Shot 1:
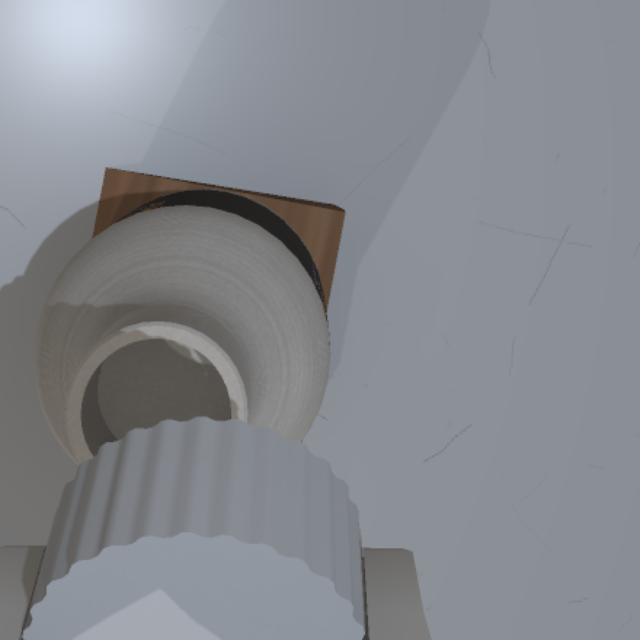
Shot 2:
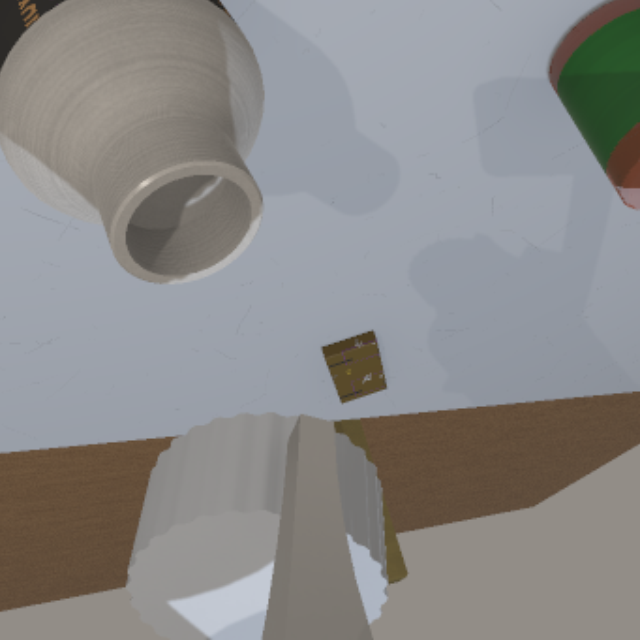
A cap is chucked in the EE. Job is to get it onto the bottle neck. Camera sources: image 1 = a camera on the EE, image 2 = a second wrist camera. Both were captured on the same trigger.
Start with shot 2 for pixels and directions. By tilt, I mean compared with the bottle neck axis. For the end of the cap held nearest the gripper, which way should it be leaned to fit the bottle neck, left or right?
right

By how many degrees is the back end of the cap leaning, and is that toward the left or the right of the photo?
22°, toward the left.

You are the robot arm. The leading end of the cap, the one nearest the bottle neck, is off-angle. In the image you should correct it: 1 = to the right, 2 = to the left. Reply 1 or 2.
2

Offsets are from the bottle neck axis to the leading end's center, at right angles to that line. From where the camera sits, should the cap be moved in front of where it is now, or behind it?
in front

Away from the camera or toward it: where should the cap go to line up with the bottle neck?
Toward it

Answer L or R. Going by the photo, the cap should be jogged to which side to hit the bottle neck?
R

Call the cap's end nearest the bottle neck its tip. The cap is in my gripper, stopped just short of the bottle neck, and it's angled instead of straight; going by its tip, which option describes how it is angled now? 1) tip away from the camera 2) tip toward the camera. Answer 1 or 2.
1

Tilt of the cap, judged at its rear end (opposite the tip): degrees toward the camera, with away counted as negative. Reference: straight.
14°
